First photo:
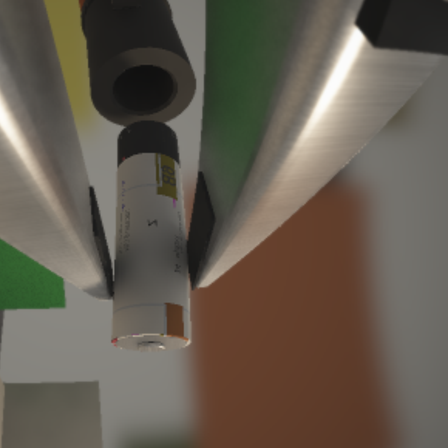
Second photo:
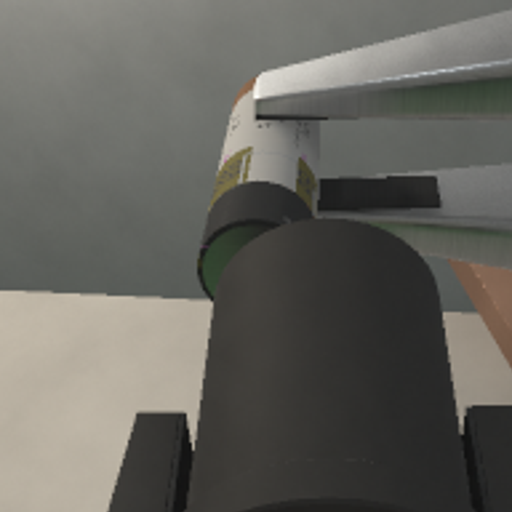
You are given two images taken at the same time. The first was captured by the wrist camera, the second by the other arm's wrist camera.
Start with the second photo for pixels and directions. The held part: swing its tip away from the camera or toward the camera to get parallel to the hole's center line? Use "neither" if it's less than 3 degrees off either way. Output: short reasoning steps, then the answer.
Tip at (256, 273)
50 mm back along its center line: (271, 151)
If it were straight, that would be at (267, 130)
The difference has a component of 20.4 px away from the camera
At about 4.13 px/mm, that's 20.4 / 4.13 = 4.9 mm
Its tail end leans asin(4.9 / 50) = 6° that way, so its tip points toward the camera
So: Away
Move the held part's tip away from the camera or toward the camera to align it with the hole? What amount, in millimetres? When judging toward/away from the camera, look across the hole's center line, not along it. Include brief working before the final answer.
The second photo: tip at (256, 273), hole at (326, 312)
The first photo: tip at (147, 140), hole at (144, 91)
Let g be the gap along the axis, d the offset away from the second photo's camera, and s the offset to the right in the second photo
s ≈ -12.2 mm
In the second photo it looks 7.1 mm out along the axis: 0.65 g - 0.76 d - 0.05 s = 7.1
In the first photo it looks -2.5 mm across the axis (right is positive): -1.0 d + 0.05 s = -2.5
Solving: g = 12.2 mm, d = 1.9 mm
So: Toward, 1.9 mm
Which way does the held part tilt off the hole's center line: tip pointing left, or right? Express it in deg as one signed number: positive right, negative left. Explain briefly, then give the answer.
Tip at (256, 273)
50 mm back along its center line: (271, 151)
If it were straight, that would be at (267, 130)
The difference has a component of 4.8 px right
At about 4.58 px/mm, that's 4.8 / 4.58 = 1.0 mm
Its tail end leans asin(1.0 / 50) = 1° that way, so its tip points left
So: -1
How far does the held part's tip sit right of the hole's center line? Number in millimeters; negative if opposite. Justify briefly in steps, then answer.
Tip at (256, 273), hole at (326, 312)
Gap along the axis ≈ 12.4 mm
Pushed straight in, it lands at (252, 318)
Its miss has a component of 73.6 px left
Scale that way ≈ 6.03 px/mm
Offset = 73.6 / 6.03 = 12.2 mm
So: -12.2
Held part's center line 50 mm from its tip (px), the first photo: (151, 274)
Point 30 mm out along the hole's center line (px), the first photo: (157, 156)
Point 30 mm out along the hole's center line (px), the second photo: (325, 209)
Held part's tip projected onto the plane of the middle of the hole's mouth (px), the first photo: (142, 116)
